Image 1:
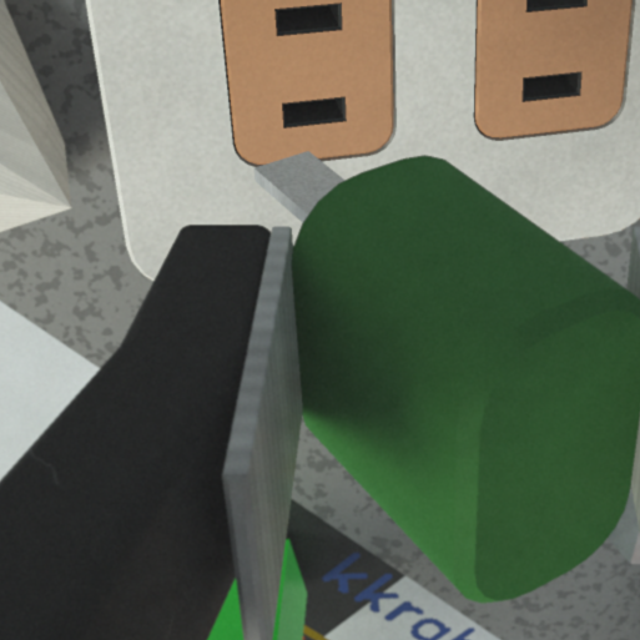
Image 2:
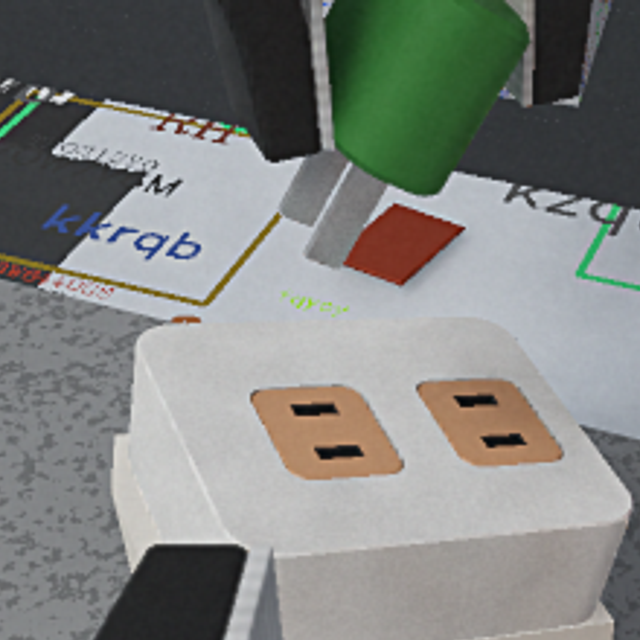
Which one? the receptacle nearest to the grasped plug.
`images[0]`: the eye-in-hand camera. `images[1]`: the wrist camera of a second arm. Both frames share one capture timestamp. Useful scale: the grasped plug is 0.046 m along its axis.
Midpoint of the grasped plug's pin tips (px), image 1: (284, 217)
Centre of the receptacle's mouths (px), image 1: (311, 67)
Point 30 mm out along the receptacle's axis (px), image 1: (357, 178)
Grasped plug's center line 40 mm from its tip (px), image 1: (517, 425)
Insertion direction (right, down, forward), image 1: [-0.24, -0.58, 0.77]
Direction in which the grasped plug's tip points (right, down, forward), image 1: [-0.57, -0.51, 0.65]
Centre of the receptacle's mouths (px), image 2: (326, 430)
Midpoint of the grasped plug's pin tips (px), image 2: (306, 241)
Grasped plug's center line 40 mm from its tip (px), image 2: (436, 8)
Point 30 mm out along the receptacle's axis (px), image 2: (354, 279)
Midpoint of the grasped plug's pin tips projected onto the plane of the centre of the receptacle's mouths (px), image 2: (277, 432)
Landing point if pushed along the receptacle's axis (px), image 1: (239, 72)
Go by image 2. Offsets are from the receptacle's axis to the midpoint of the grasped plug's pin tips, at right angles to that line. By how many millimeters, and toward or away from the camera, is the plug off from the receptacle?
4 mm toward the camera.
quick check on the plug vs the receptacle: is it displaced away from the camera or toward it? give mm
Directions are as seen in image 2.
toward the camera, 4 mm
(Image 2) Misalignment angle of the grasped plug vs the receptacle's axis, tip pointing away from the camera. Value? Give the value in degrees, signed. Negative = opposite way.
-8
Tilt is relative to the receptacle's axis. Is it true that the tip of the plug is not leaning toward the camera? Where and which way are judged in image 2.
No
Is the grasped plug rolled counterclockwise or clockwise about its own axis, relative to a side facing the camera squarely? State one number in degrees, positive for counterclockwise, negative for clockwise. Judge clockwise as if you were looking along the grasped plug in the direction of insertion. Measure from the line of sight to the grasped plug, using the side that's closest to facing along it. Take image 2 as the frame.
32
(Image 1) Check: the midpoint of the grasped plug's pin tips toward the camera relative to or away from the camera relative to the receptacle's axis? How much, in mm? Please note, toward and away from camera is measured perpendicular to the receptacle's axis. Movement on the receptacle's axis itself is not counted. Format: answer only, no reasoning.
Toward, 3 mm
